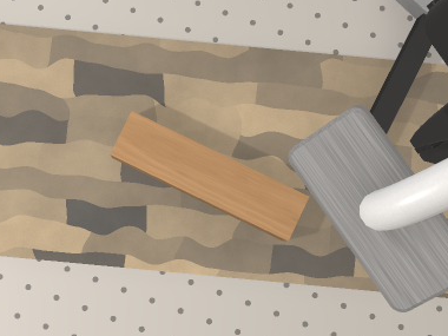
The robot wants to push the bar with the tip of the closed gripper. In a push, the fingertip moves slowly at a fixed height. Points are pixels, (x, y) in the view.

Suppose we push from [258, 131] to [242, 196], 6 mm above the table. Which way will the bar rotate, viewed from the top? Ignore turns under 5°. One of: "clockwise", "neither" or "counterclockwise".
clockwise
